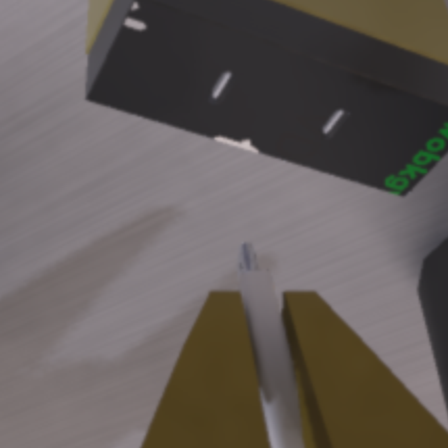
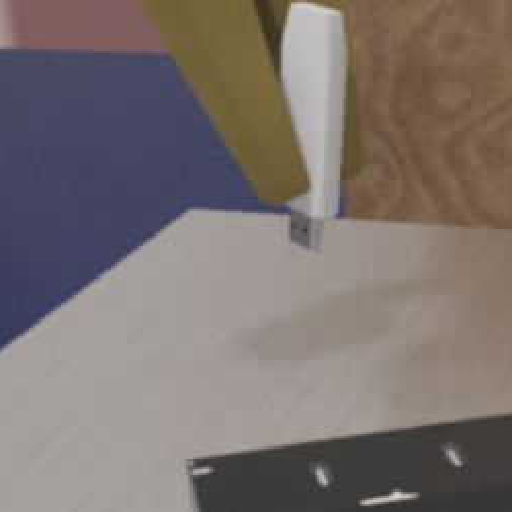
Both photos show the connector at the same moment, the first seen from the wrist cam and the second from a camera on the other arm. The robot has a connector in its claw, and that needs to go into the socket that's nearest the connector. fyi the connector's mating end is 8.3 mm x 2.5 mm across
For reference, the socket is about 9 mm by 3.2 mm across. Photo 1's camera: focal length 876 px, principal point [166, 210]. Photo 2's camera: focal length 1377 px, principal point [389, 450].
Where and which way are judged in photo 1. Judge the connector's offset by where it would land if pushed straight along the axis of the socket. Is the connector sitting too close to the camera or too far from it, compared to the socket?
Too close

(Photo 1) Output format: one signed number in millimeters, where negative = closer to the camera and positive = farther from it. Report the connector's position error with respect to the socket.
-2.3

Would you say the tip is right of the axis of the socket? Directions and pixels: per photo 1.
yes

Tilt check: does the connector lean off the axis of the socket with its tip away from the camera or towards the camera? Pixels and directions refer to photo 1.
towards

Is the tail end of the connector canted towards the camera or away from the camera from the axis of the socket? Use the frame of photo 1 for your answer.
away

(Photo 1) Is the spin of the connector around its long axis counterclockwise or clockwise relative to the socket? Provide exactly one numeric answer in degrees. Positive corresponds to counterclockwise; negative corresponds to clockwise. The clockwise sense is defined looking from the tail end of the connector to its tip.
23

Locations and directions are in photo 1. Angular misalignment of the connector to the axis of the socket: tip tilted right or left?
left

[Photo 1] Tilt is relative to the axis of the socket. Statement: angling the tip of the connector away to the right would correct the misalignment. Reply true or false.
true
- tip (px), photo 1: [244, 256]
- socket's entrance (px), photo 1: [222, 88]
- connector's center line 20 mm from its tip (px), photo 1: [267, 363]
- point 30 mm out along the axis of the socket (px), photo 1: [231, 200]
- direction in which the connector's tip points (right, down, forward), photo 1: [-0.12, -0.78, 0.61]
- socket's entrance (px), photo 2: [321, 473]
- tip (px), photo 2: [304, 245]
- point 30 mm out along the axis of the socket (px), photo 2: [312, 328]
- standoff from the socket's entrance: 44.6 mm
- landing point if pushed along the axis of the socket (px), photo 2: [319, 467]
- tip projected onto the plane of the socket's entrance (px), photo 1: [228, 78]
